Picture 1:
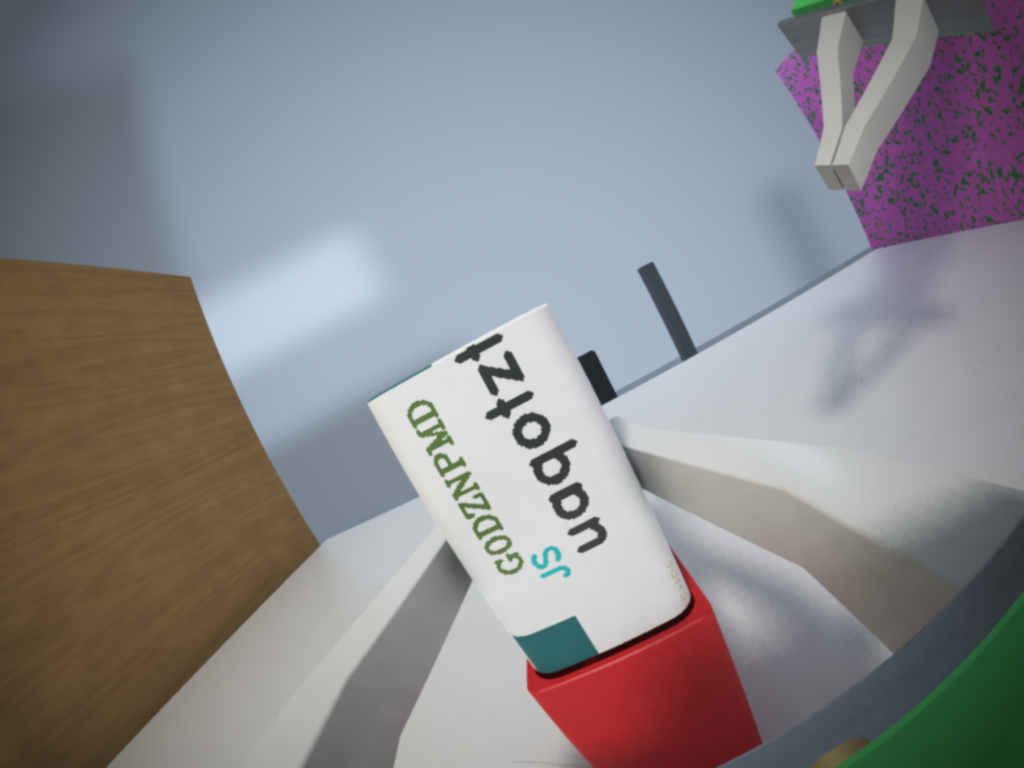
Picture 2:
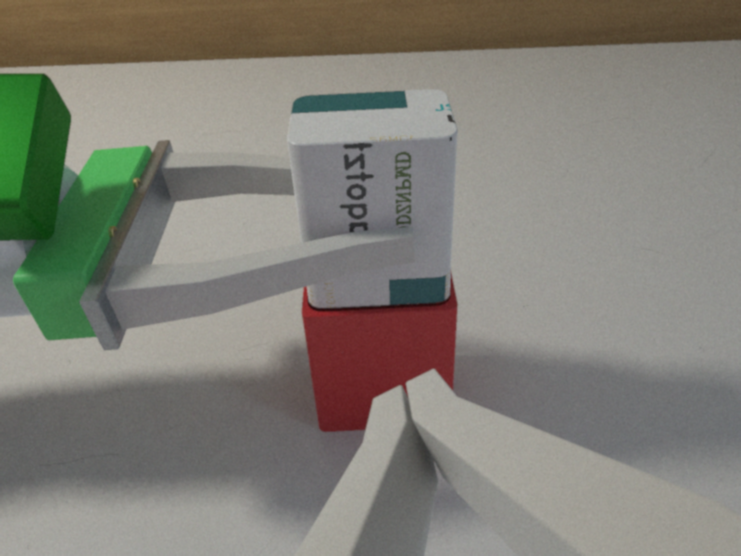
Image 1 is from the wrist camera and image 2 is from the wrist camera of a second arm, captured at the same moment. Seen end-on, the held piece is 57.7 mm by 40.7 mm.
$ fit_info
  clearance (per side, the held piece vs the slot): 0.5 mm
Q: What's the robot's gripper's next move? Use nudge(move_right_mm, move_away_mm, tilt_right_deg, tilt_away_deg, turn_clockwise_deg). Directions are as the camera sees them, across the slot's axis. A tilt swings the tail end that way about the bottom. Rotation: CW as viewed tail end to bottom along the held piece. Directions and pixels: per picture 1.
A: nudge(0.0, -0.1, 0, 0, 0)
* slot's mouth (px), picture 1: [598, 587]
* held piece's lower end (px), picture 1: [596, 584]
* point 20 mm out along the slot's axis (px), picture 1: [567, 532]
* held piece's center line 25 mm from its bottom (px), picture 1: [557, 513]
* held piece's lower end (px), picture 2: [377, 274]
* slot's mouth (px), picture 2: [377, 276]
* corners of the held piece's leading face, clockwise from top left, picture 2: [313, 250], [439, 243], [450, 301], [309, 308]
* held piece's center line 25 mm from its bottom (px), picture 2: [375, 225]
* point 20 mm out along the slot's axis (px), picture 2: [375, 238]
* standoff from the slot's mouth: 1 mm
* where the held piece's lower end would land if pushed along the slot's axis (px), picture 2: [378, 276]
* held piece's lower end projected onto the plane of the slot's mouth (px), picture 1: [598, 587]
